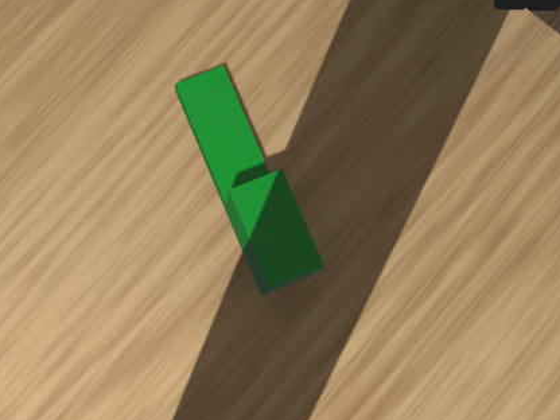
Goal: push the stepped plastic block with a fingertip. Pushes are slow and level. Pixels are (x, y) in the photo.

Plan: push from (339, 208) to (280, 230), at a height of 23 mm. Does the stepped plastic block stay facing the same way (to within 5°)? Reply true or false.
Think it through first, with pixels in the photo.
In the photo, it goes mostly left.
The center of mass is at (257, 207). Projected to the push's height, it's at (259, 203).
The push's line passes below the center of mass.
Pushing left, below the center of mass, turns it clockwise.
Answer: false
